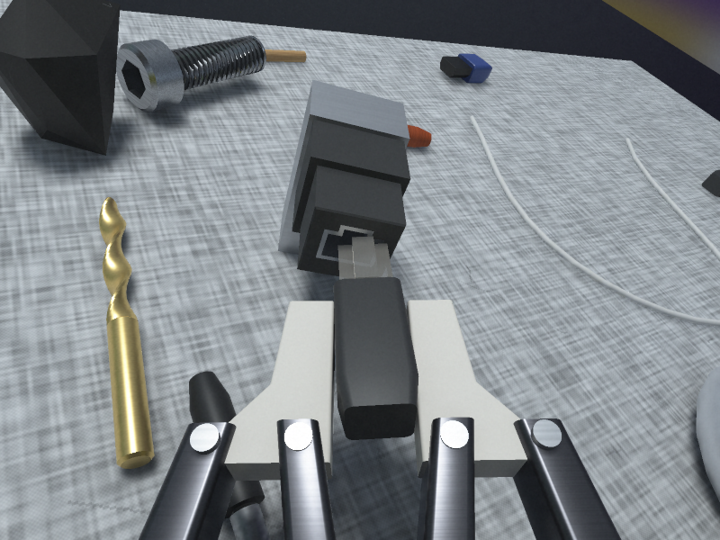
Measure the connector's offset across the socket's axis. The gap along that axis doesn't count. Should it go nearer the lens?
Yes
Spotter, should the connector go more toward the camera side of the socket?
Yes
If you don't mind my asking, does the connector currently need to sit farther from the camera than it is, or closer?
closer
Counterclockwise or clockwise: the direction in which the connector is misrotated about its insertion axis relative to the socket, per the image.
counterclockwise
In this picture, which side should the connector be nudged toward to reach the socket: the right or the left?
It should be nudged toward the left.
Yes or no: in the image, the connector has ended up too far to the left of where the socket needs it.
No
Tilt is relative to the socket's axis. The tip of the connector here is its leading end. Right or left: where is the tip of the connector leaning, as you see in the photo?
left
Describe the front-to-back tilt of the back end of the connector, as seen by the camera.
Leaning toward the camera
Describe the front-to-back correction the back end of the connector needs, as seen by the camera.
Leaning away from the camera
